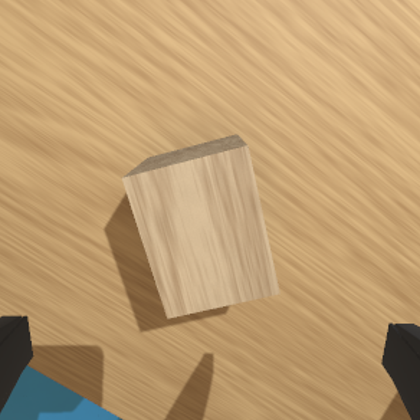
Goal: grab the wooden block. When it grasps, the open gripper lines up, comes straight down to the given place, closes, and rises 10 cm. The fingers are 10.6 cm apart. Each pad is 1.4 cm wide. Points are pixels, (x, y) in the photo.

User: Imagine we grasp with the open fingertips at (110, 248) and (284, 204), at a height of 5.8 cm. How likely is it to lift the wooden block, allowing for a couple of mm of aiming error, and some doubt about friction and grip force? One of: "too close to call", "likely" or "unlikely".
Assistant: likely
